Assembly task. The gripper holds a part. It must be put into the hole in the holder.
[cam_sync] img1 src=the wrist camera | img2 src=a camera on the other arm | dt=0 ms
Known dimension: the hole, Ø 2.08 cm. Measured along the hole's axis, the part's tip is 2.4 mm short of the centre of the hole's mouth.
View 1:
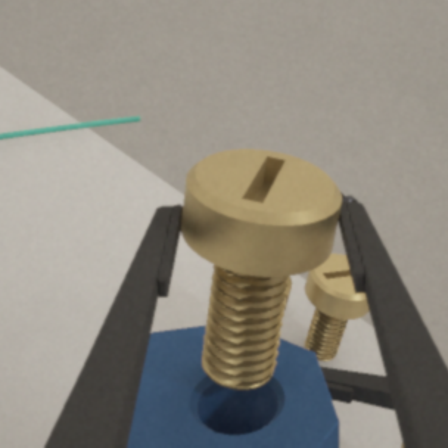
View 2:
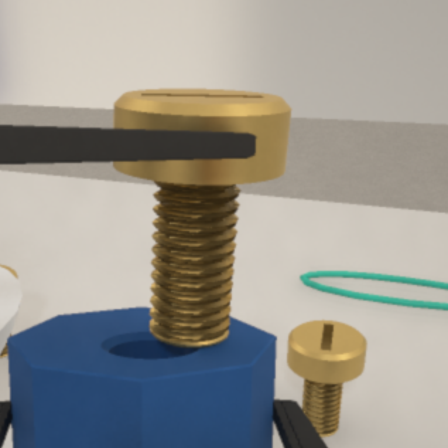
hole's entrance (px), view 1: (237, 398)
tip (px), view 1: (238, 365)
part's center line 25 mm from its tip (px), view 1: (249, 285)
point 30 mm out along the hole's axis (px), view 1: (230, 297)
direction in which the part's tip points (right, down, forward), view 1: [-0.13, 0.94, 0.32]
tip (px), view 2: (188, 332)
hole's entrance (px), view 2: (151, 344)
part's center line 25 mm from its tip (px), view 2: (194, 233)
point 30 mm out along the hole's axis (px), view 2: (150, 220)
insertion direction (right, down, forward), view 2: [0.01, 0.98, 0.22]
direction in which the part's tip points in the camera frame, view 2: [-0.02, 0.93, 0.38]
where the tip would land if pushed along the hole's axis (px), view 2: (188, 341)
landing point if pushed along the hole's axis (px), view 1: (238, 373)

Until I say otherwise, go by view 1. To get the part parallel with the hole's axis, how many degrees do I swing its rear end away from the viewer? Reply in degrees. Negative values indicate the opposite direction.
1.2

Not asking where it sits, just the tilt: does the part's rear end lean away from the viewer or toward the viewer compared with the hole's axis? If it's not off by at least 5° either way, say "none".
none

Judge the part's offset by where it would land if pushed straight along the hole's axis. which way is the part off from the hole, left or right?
right

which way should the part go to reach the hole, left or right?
left

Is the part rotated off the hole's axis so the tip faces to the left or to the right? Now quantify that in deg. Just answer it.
9.6° left

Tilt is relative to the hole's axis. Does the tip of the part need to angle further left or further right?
Further right

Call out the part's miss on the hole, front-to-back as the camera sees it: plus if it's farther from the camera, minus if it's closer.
+9.5 mm

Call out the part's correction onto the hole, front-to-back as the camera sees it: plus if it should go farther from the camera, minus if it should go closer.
-9.5 mm

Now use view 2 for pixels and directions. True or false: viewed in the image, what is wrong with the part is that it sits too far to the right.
True

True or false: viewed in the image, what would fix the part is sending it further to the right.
False
